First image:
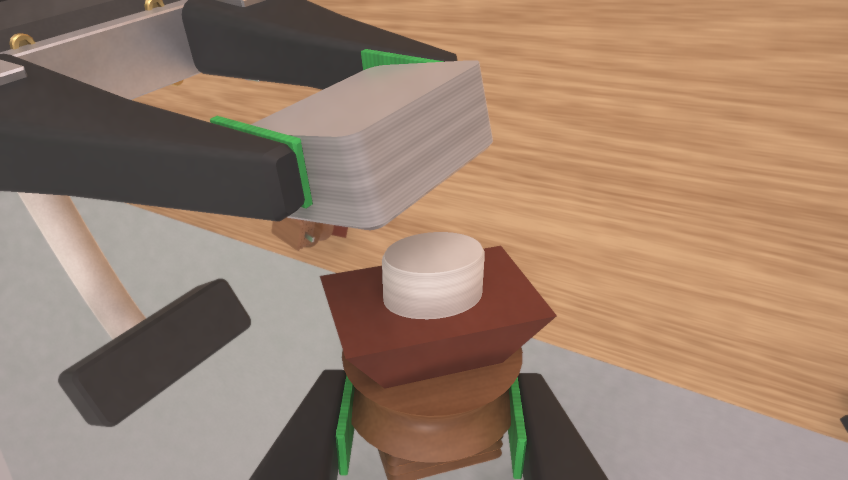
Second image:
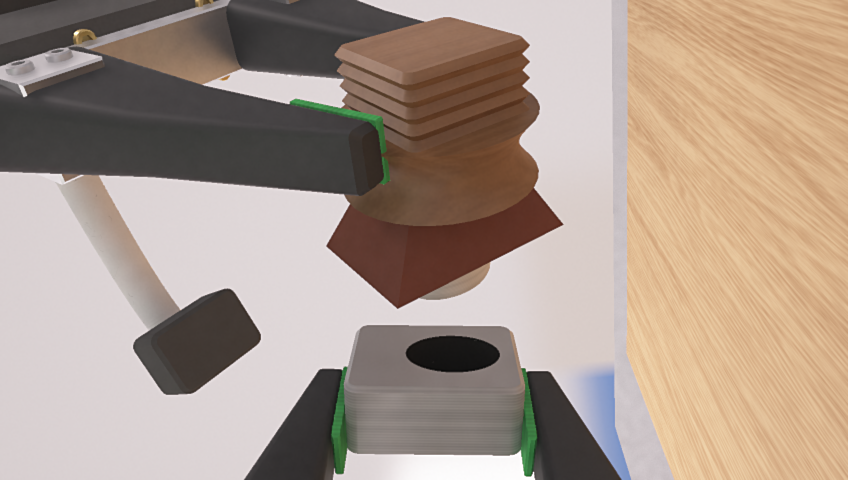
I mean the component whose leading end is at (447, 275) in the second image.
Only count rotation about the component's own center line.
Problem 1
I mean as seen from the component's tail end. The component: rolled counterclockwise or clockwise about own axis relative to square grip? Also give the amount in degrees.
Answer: clockwise, 18.8°
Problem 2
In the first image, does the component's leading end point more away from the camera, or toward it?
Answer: toward
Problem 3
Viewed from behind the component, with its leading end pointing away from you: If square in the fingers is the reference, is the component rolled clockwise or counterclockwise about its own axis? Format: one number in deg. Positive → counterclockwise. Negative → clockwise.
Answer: -18.8
